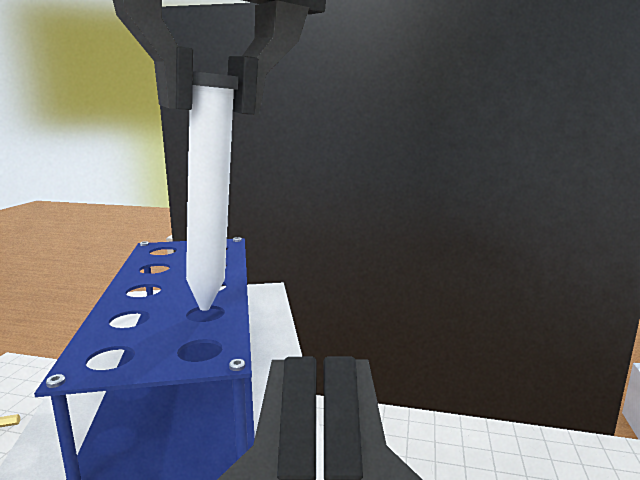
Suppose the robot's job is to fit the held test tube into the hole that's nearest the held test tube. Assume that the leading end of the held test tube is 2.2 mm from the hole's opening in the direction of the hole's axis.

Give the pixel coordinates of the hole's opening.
(205, 313)
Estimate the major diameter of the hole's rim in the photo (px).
39
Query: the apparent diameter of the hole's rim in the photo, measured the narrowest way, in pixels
16
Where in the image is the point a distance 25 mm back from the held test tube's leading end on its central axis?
(206, 261)
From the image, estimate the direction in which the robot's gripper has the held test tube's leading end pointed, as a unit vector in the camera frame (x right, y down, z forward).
[-0.11, 0.95, 0.30]
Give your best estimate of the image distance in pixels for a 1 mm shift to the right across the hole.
2.1
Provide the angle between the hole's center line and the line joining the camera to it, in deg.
65
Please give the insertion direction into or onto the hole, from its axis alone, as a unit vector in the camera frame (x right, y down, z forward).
[0.00, 0.96, 0.29]
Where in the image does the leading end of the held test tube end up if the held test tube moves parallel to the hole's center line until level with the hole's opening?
(204, 312)
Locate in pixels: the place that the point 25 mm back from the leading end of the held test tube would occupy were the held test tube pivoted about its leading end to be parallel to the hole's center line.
(201, 260)
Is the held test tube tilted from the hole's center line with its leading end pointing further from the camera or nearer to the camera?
Further
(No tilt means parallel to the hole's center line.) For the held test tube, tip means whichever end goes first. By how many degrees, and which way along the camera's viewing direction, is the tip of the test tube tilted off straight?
3° away from the camera
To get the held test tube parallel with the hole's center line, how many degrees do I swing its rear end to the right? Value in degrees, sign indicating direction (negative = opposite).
-5
